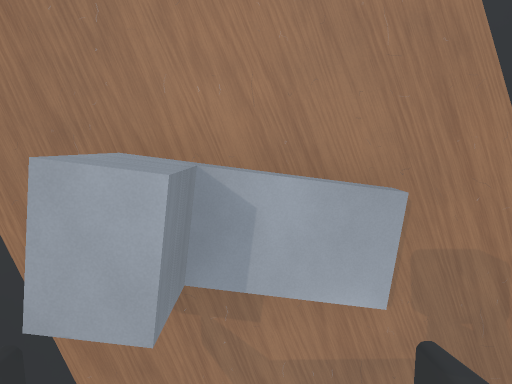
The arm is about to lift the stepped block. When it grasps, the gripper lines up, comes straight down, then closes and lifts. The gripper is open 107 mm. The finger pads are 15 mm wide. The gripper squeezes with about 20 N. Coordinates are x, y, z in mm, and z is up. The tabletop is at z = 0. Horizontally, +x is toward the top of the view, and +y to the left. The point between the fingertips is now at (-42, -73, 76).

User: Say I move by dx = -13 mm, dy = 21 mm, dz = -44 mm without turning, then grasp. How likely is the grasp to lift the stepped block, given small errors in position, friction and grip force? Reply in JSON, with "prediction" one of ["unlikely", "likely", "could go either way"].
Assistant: {"prediction": "unlikely"}
